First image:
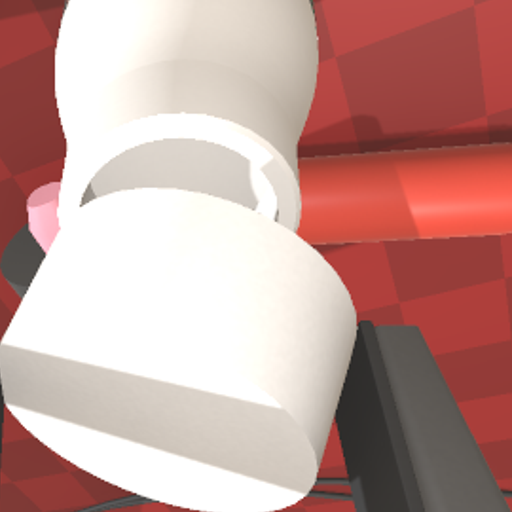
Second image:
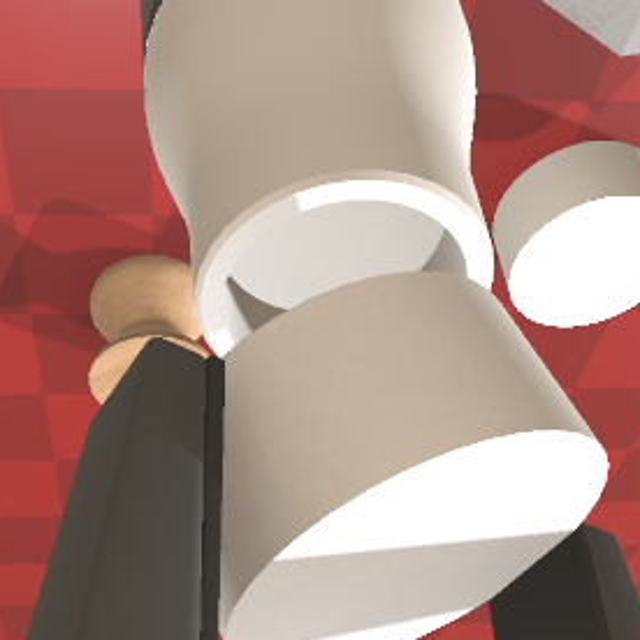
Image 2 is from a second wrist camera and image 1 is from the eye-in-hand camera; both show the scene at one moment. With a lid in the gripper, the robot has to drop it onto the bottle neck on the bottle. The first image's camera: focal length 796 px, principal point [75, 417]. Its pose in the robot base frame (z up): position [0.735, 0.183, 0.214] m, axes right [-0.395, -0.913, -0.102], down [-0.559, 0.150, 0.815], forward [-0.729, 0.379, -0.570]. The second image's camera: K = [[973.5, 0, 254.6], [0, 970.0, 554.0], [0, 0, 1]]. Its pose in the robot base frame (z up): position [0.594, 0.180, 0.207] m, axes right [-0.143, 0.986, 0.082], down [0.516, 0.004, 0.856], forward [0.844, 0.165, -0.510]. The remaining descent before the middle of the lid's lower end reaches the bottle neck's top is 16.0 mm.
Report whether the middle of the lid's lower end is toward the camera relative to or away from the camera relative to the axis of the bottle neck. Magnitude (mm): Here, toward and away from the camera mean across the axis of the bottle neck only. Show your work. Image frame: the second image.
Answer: The second image: leading end at [334, 417], bottle neck at [344, 300]
The first image: leading end at [196, 305], bottle neck at [176, 222]
Let g be the gap along the axis, d the offset away from the second image's camera, and s the offset to the right in the second image
s ≈ -2.9 mm
In the second image it looks 10.8 mm out along the axis: 0.71 g + 0.7 d + 0.01 s = 10.8
In the first image it looks 9.6 mm out along the axis: 0.66 g - 0.59 d + 0.47 s = 9.6
Solving: g = 16.0 mm, d = -0.7 mm
Answer: 0.7 mm toward
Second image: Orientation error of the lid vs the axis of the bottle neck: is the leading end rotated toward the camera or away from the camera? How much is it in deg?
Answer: 6° toward
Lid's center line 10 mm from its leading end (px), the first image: [169, 371]
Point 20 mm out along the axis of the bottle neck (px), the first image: [171, 336]
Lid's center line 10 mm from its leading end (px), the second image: [378, 497]
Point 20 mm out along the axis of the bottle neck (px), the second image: [370, 449]
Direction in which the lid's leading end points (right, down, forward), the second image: [-0.38, -0.81, 0.44]
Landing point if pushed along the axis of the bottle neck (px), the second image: [316, 300]
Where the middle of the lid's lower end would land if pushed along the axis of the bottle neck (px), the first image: [198, 216]
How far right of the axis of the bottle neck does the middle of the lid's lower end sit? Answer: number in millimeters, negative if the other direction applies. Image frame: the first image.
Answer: 2.8
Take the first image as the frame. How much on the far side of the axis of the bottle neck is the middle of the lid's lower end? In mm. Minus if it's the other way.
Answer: -1.1
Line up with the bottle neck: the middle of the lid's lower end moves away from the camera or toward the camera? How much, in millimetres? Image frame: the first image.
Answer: 1.1 mm away
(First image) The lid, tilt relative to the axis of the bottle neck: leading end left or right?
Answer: Right
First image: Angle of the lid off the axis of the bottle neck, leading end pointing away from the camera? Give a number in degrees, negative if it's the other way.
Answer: -6
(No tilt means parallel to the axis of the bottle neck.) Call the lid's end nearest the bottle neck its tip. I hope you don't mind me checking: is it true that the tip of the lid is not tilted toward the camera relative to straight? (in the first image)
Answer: No
